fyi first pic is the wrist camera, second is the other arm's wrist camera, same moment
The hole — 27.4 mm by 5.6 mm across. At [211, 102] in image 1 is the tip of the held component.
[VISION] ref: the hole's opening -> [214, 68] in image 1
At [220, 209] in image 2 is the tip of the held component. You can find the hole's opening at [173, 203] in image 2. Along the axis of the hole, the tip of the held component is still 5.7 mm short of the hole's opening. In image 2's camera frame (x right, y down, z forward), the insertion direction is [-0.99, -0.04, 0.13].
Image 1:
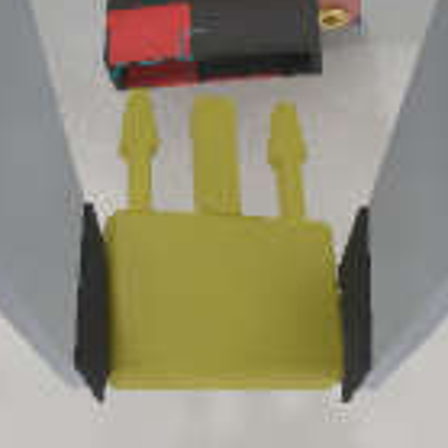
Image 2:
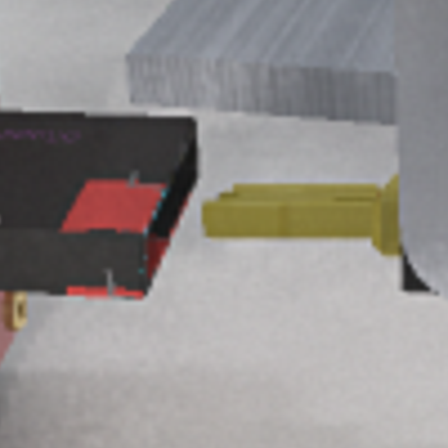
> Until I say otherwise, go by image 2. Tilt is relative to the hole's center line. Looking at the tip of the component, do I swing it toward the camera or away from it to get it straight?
Away
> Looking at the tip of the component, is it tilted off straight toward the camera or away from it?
Toward
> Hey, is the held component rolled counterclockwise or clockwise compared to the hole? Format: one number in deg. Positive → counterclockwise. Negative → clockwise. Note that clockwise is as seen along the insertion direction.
-22
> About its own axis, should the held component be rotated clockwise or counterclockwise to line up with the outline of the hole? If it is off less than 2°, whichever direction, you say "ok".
Counterclockwise
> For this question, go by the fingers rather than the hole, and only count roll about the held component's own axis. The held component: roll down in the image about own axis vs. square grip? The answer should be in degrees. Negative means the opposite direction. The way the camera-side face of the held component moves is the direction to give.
-15
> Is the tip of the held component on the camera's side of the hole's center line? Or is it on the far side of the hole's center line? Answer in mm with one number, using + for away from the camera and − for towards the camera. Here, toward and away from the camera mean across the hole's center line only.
0
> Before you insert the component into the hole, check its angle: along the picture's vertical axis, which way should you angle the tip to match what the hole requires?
Up
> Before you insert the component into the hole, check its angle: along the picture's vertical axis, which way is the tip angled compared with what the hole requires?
Down
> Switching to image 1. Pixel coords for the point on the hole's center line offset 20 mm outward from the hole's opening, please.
[215, 192]
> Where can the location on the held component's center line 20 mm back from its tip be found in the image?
[219, 231]
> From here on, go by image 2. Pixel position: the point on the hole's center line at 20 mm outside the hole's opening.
[343, 211]
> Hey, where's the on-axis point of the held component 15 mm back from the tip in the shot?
[349, 210]
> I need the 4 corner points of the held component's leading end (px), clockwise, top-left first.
[202, 200], [235, 183], [235, 217], [202, 238]
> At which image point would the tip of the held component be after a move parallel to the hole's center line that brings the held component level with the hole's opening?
[172, 207]
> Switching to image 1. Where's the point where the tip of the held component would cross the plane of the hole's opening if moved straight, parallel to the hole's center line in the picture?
[211, 69]
